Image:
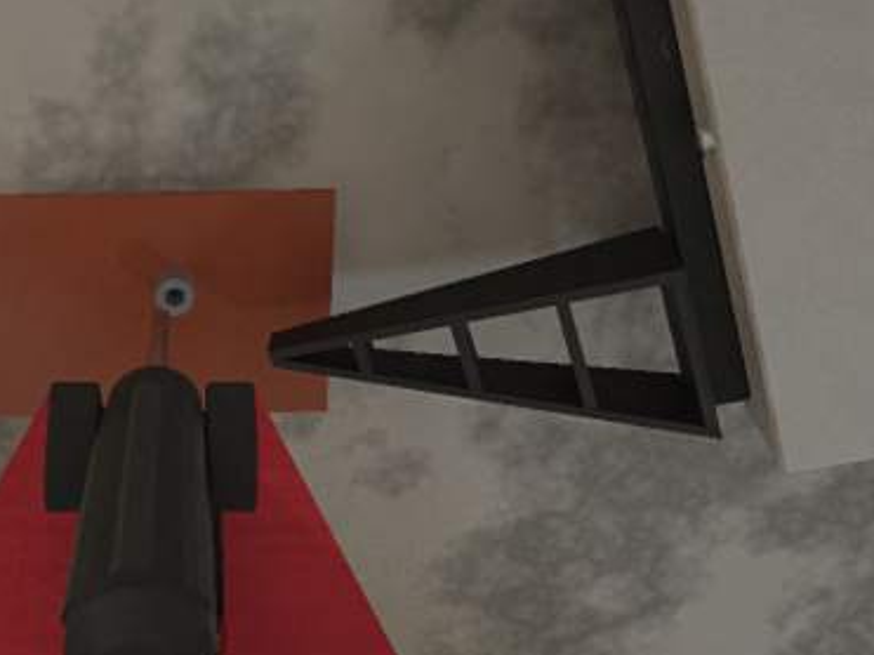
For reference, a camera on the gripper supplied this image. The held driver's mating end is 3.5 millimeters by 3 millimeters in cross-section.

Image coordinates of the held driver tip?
[161, 317]

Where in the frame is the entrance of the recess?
[174, 297]

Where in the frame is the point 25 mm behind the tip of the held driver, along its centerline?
[157, 375]

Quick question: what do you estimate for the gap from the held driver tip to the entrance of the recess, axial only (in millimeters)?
10.0

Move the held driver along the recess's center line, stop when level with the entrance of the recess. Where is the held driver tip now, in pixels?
[162, 293]

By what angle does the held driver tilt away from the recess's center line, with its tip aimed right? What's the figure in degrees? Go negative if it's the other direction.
0

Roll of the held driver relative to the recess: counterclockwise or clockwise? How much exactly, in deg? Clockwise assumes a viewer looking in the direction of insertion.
Unclear from this view: somewhere between 29 degrees clockwise and 2 degrees counterclockwise. A closer look or another angle would help.

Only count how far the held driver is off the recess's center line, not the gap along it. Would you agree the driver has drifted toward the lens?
Yes

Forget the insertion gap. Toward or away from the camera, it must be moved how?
Away from the camera
